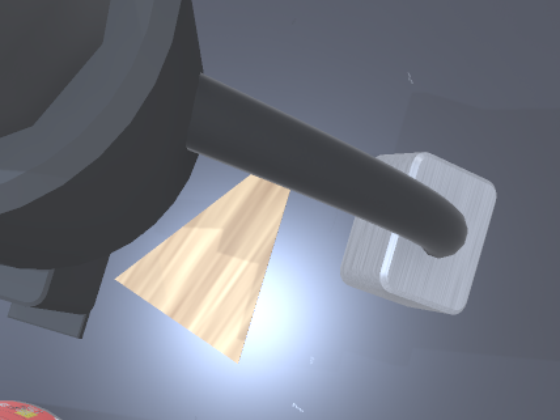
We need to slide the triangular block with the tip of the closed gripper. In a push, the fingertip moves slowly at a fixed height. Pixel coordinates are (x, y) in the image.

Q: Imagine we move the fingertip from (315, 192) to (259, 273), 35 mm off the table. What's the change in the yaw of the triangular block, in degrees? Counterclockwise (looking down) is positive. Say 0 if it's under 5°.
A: 0
